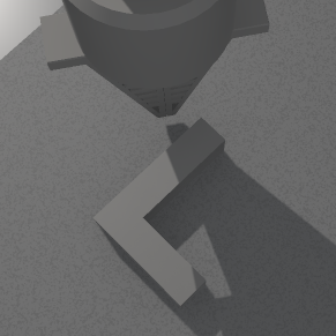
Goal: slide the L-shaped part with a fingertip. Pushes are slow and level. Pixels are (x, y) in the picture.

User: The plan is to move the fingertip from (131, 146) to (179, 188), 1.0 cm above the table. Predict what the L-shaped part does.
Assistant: It slides, and turns clockwise by about 25° (seen from above).
